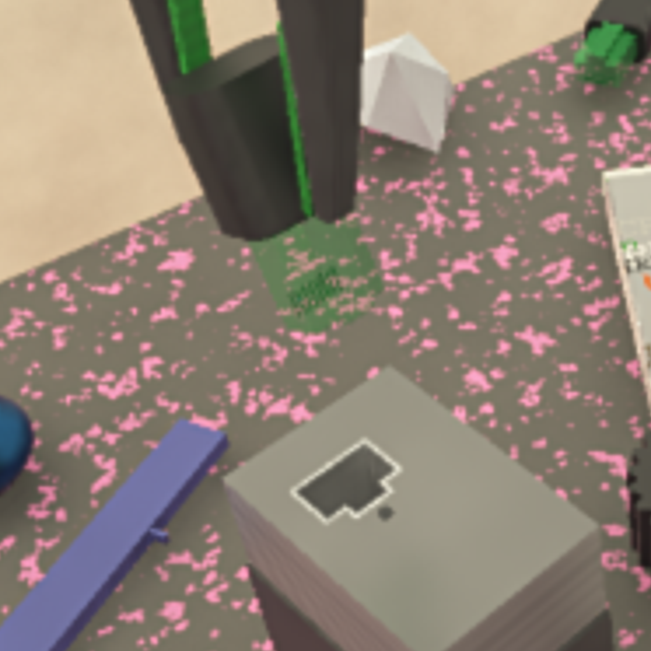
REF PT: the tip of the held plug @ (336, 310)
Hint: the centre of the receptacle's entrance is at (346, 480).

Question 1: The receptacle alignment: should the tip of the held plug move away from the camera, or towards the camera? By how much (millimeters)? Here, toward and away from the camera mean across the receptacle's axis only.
Towards, 2 mm

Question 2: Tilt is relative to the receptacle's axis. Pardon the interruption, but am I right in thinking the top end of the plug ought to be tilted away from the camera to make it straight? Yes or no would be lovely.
No

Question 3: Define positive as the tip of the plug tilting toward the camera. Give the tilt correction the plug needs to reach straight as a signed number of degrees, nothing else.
-18

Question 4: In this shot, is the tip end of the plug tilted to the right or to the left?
It's tilted to the right.

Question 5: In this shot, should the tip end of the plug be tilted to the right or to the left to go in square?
It should be tilted to the left.

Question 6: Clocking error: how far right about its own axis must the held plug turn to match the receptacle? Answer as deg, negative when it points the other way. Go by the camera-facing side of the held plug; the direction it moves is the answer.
-3

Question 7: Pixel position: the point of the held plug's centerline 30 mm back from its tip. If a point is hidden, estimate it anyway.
(245, 97)

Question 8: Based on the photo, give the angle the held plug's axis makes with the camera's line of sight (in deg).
67°

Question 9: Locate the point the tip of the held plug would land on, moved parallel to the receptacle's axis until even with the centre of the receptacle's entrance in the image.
(370, 461)

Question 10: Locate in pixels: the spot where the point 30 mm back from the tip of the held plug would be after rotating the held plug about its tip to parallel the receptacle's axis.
(294, 120)
